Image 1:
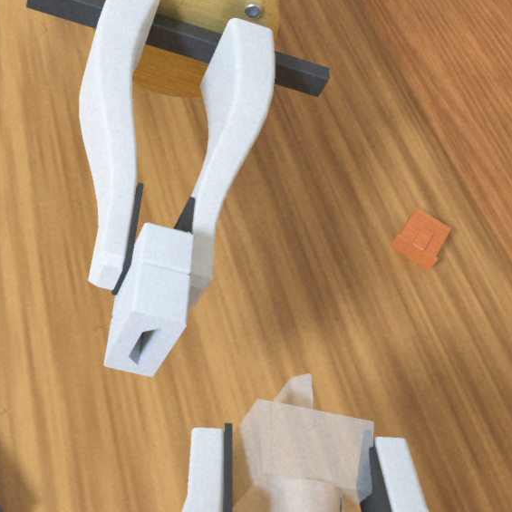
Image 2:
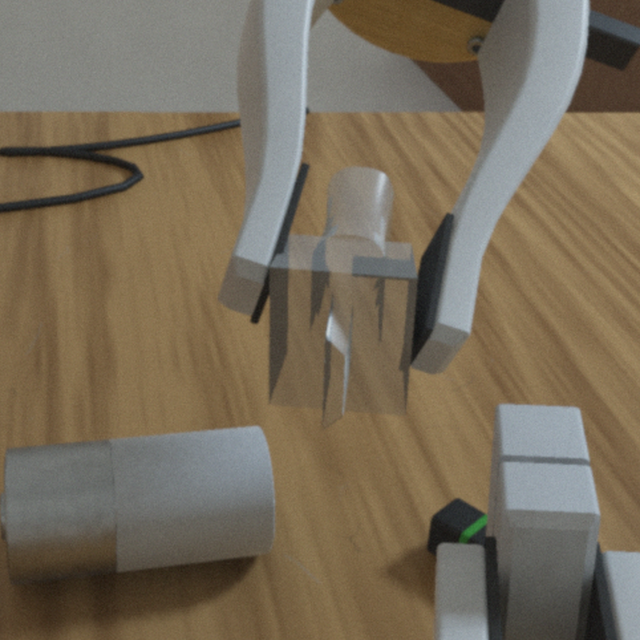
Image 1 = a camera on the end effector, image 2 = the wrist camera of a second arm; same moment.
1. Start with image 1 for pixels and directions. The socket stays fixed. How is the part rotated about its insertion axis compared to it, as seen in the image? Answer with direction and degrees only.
counterclockwise 2.7 degrees
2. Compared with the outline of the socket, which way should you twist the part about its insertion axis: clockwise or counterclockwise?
Twist it clockwise.
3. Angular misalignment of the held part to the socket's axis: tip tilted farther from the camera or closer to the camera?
farther
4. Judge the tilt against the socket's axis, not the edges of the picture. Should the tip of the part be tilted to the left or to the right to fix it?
The tip should be tilted to the right.
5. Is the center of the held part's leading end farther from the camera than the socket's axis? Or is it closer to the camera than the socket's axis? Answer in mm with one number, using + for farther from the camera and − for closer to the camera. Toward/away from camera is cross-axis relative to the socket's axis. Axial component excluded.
0
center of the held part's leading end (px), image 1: (287, 392)
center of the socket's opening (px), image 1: (142, 346)
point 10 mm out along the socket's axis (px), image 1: (137, 389)
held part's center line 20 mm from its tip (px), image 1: (291, 487)
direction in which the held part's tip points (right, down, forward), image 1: [0.07, -0.74, 0.66]
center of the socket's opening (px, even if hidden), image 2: (530, 482)
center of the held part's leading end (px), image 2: (333, 386)
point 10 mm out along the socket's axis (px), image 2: (526, 441)
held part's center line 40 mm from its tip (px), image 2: (355, 250)
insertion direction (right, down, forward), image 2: [-0.06, 0.44, -0.89]
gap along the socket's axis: 8 mm
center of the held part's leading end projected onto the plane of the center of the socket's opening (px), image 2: (328, 417)
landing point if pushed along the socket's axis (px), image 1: (287, 357)
